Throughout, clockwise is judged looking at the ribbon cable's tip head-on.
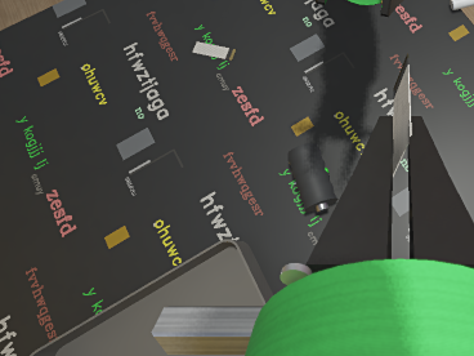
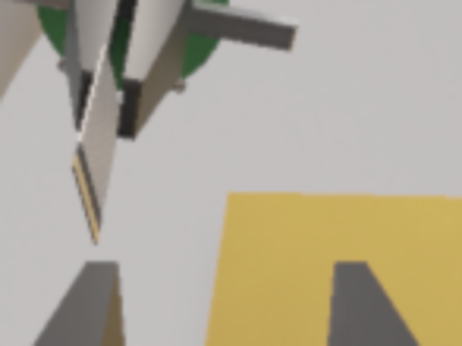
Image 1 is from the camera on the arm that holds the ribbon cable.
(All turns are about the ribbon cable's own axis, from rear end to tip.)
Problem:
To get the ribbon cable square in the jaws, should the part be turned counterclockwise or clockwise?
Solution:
clockwise

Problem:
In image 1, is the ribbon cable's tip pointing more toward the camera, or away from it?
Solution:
away

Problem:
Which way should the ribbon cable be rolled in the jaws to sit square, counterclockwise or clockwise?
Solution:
clockwise
